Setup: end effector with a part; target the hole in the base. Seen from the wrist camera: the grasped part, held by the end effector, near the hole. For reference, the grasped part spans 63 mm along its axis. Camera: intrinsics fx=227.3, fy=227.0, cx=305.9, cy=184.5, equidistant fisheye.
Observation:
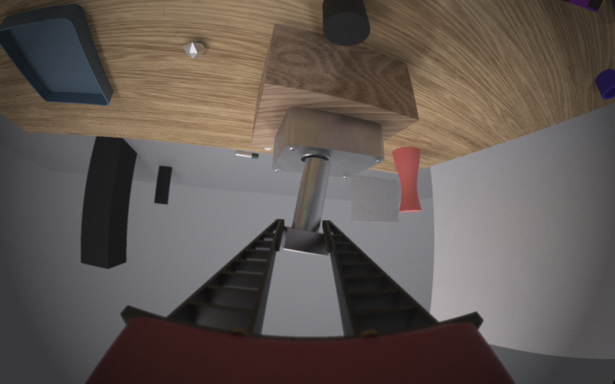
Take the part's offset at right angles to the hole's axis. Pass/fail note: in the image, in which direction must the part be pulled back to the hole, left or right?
Left
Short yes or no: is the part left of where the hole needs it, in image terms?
No
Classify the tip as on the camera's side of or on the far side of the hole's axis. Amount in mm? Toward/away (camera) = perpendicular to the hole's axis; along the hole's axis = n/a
Hard to tell from this view: probably between 6.0 mm to the camera's side and 5.0 mm to the far side. A closer look or another angle would help.
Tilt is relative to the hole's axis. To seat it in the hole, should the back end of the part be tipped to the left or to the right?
right
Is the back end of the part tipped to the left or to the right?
left
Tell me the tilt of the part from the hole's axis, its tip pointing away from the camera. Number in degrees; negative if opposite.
-1
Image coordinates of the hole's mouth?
(314, 159)
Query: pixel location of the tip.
(318, 162)
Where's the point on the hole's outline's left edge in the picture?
(300, 159)
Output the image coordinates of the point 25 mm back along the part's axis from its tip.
(311, 196)
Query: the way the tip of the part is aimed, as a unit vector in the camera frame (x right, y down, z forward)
[0.19, -0.96, 0.18]
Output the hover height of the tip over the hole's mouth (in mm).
2.7
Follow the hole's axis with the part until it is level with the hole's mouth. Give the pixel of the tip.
(318, 158)
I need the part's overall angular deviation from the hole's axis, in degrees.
10
